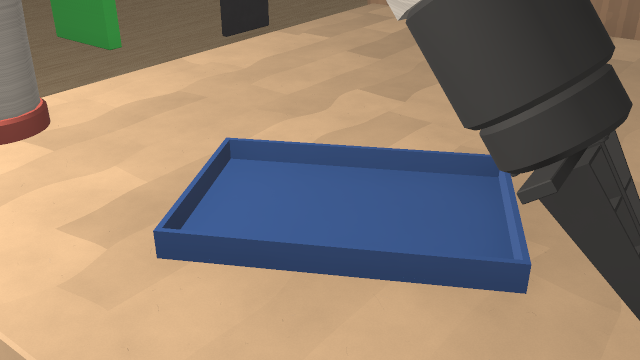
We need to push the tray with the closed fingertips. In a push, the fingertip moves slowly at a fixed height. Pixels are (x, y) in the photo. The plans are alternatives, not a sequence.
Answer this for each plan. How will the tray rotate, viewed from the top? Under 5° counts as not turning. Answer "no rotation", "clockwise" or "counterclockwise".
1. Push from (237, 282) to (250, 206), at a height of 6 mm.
clockwise
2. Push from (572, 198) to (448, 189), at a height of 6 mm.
counterclockwise
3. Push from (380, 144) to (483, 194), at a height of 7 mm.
clockwise
